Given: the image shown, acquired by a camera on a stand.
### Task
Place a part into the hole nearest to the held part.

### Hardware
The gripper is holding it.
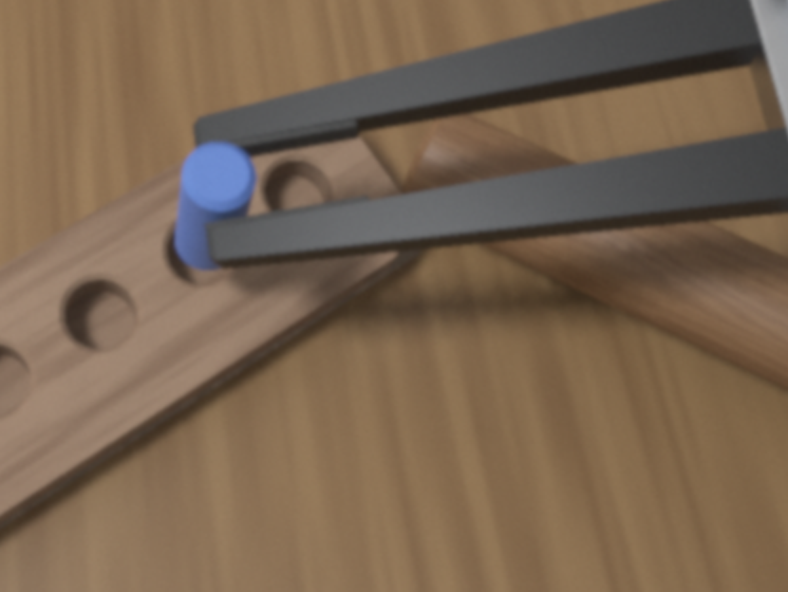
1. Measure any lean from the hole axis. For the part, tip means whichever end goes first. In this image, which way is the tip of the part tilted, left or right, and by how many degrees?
Right, 3 degrees
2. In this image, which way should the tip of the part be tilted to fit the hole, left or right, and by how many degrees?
Left, 3 degrees
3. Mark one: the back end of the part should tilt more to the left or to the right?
right
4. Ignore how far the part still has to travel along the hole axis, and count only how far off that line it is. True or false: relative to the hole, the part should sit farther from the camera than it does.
True
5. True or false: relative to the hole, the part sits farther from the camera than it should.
False
